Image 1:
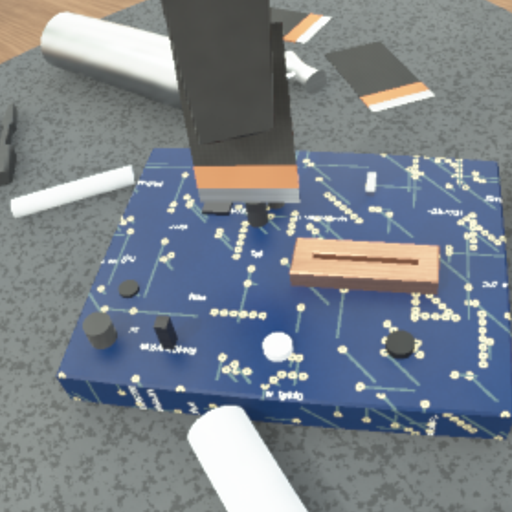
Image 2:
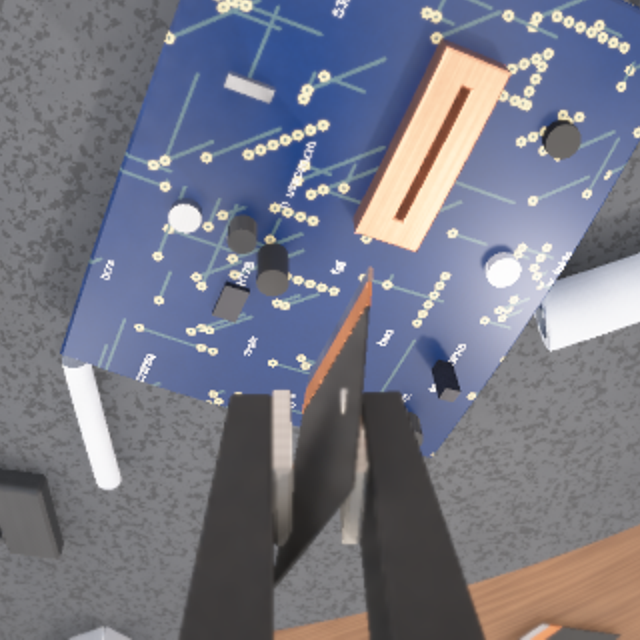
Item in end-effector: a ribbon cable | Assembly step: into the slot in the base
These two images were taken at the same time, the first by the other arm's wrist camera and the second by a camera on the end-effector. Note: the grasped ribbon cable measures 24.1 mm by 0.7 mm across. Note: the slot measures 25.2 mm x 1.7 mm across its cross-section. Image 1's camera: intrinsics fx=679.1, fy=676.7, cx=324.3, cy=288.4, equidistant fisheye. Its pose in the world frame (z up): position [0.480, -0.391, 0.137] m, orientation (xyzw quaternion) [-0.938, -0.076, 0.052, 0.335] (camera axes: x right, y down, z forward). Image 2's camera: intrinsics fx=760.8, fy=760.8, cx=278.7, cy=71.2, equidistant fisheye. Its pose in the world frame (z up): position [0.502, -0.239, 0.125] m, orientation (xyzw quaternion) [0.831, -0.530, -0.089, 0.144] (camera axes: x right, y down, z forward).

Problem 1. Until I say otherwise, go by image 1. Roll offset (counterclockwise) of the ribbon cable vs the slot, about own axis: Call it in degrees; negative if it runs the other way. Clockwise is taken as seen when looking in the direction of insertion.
1

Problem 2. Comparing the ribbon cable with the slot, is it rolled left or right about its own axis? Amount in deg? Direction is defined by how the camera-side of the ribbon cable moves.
1° right

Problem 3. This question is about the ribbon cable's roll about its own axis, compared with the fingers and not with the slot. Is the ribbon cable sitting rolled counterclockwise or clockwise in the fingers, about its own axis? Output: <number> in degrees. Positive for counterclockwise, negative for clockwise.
-22

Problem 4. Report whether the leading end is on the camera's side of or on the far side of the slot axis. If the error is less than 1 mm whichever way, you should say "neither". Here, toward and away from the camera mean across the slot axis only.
Far side

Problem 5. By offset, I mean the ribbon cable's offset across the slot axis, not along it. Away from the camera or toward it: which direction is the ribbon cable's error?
Away from the camera.

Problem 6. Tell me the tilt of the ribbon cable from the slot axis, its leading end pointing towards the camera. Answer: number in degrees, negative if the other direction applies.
9

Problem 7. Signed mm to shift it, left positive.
-26.0 mm

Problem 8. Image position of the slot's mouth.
[365, 258]

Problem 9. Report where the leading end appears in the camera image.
[249, 201]

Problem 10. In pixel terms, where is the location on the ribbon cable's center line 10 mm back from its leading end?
[244, 165]

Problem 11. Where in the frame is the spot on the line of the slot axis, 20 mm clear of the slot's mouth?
[365, 196]

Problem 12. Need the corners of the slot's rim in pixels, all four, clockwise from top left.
[313, 252], [418, 258], [418, 264], [312, 257]

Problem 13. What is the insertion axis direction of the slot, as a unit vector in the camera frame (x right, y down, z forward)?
[0.05, 0.64, 0.77]

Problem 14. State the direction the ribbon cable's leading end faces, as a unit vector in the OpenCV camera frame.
[0.06, 0.74, 0.67]

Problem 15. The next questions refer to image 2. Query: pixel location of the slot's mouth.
[432, 157]

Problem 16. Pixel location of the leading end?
[339, 324]

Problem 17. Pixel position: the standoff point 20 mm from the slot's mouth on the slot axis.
[459, 220]

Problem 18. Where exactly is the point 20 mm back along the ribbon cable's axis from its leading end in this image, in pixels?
[328, 408]

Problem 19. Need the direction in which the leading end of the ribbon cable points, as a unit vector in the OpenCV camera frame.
[0.14, -0.31, 0.94]

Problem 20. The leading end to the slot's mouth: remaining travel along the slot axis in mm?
12.0 mm

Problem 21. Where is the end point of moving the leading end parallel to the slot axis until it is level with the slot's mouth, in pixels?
[334, 281]

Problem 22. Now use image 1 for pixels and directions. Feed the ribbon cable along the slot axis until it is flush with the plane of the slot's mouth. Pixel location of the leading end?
[255, 236]
